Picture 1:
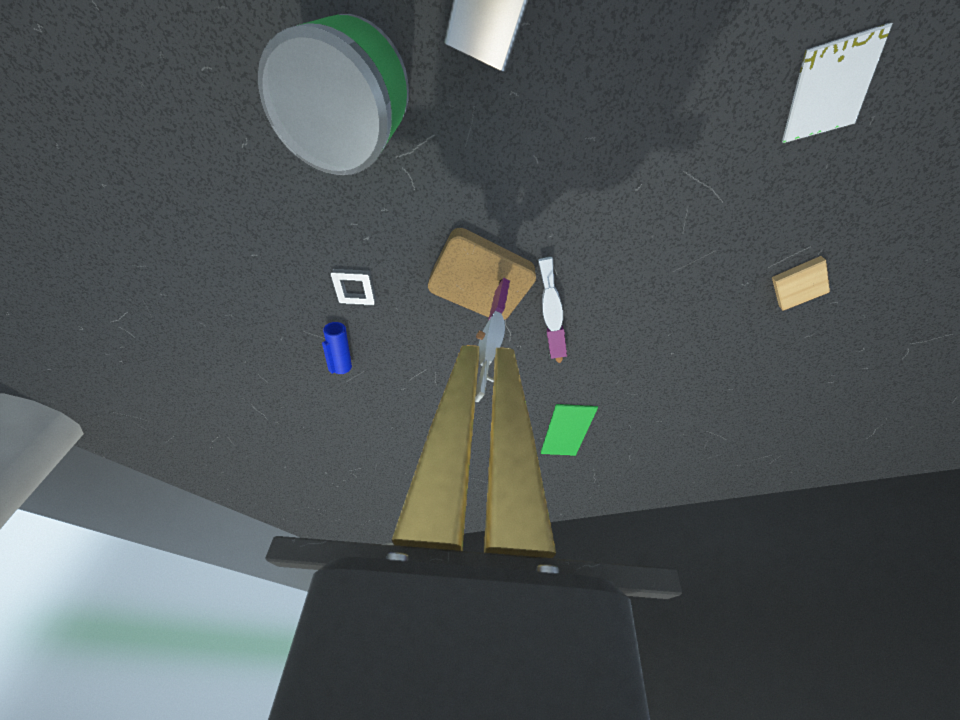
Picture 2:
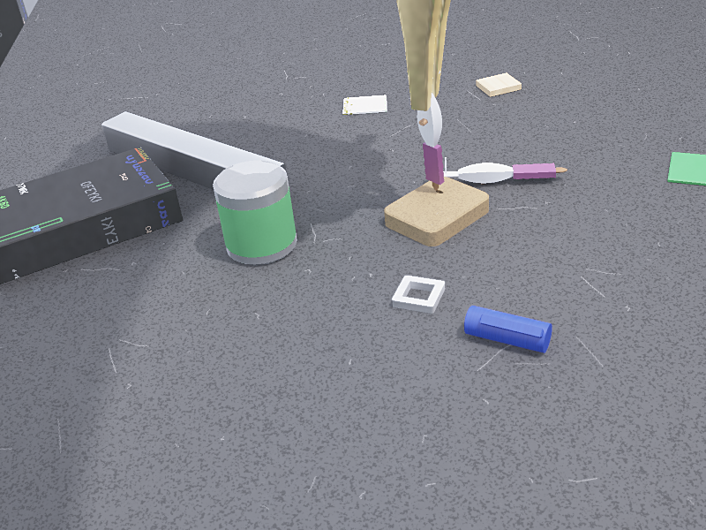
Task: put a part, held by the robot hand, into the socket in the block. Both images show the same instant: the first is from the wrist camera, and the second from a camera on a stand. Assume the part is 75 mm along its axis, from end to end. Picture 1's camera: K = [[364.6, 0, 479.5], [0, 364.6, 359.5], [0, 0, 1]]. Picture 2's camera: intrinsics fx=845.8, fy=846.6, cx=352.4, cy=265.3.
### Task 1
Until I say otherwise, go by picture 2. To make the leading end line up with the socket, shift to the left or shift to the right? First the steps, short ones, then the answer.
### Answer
Leading end at (436, 189), socket at (439, 191)
Gap along the axis ≈ 0.2 mm
Pushed straight in, it lands at (436, 190)
Its miss has a component of 3.6 px to the left
Scale that way ≈ 1.91 px/mm
Offset = 3.6 / 1.91 = 1.9 mm
Final answer: Right
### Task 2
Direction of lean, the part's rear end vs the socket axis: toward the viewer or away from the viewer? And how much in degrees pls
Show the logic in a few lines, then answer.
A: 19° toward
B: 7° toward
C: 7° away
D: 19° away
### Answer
If it were straight, the part would be seen about 60° from end-on
It's seen about 53° from end-on
Its rear end leans 60 - 53 = 7° toward the viewer, so its leading end points away from the viewer
Final answer: B
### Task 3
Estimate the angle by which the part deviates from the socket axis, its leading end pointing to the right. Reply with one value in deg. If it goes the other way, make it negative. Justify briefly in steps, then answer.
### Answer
Leading end at (436, 189)
30 mm back along its center line: (431, 142)
If it were straight, that would be at (434, 138)
The difference has a component of 2.5 px to the left
At about 1.99 px/mm, that's 2.5 / 1.99 = 1.3 mm
Its rear end leans asin(1.3 / 30) = 2° that way, so its leading end points to the right
Final answer: +2
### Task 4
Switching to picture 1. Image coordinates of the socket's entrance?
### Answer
(501, 282)
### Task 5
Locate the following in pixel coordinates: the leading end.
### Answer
(503, 279)
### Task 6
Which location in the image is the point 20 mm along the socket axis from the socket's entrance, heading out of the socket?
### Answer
(501, 307)
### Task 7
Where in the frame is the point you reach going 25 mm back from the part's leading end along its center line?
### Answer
(497, 310)
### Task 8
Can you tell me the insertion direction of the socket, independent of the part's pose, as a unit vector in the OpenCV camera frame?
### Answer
[0.03, -0.73, 0.68]
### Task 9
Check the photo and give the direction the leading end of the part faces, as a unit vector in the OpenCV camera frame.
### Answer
[0.16, -0.71, 0.68]
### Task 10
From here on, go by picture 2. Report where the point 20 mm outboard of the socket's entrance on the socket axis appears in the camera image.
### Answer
(438, 157)
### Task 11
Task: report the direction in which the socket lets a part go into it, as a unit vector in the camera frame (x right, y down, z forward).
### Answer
[0.09, 0.81, 0.58]
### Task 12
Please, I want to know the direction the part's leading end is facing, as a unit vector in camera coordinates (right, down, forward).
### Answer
[0.14, 0.73, 0.67]
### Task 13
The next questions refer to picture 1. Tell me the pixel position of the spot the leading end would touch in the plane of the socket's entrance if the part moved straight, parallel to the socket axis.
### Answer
(503, 278)
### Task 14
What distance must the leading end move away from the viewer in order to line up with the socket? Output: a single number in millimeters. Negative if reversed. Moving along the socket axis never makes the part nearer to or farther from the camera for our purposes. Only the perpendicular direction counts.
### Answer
+2.2
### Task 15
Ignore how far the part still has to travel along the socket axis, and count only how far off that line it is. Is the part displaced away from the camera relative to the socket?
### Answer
No
